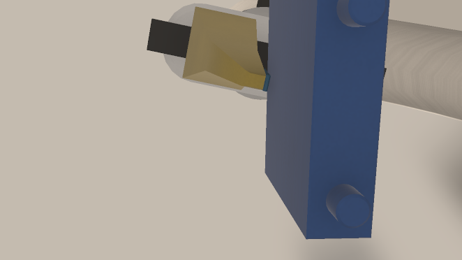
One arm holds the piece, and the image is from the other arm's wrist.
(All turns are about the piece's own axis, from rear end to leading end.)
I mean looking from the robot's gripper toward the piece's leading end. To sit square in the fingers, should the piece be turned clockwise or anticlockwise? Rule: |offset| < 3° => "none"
Anticlockwise
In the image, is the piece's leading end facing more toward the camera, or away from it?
Toward
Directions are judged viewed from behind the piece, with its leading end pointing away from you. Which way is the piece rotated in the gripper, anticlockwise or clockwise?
Clockwise
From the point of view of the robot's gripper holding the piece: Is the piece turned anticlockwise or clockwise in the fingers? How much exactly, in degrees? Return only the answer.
Clockwise, 11°
